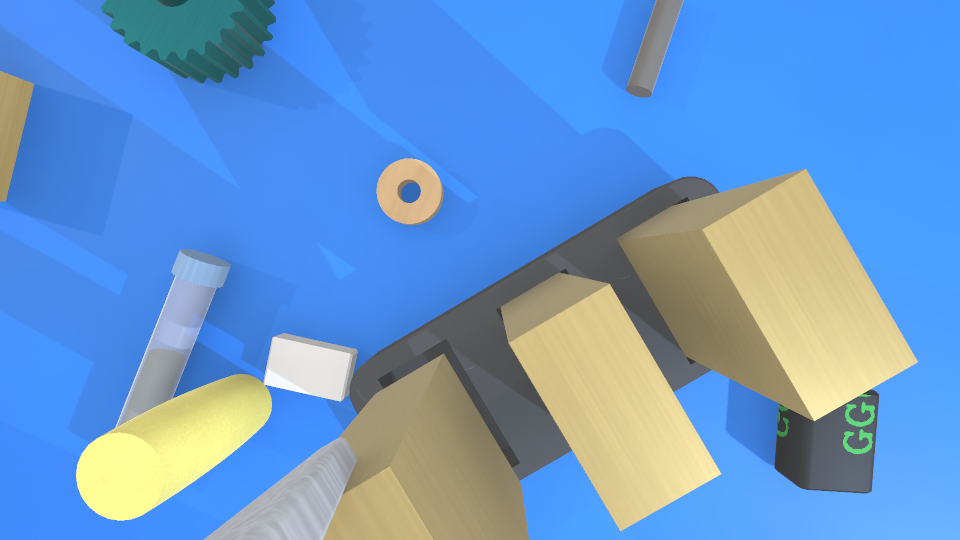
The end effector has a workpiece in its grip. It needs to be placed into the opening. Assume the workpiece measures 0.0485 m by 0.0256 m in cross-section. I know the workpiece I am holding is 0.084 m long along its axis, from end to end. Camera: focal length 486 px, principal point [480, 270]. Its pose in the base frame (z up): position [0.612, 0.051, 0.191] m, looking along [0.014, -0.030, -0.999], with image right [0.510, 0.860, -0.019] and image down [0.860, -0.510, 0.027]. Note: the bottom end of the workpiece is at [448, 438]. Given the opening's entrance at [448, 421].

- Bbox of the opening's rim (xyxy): [377, 338, 520, 502]
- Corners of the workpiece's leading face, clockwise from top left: [375, 393], [443, 353], [521, 483], [452, 523]
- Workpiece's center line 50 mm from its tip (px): [428, 524]
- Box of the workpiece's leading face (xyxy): [375, 353, 521, 523]
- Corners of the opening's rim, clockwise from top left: [377, 379], [446, 338], [520, 463], [451, 502]
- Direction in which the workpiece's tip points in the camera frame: [0.02, -0.03, 1.00]
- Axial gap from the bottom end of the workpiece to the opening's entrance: 16.3 mm
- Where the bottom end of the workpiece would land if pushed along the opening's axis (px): [452, 421]
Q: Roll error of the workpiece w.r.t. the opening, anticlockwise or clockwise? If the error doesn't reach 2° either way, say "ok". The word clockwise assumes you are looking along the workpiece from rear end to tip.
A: ok
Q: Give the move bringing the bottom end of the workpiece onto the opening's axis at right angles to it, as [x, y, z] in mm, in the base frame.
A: [-0.7, -0.9, 0.0]
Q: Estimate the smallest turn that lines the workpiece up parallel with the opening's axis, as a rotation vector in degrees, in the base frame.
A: [0, 0, 0]
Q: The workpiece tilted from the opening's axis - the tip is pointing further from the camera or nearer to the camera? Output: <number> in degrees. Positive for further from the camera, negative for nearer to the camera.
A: 0
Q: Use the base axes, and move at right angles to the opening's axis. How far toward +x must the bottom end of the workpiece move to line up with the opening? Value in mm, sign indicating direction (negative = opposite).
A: -0.7
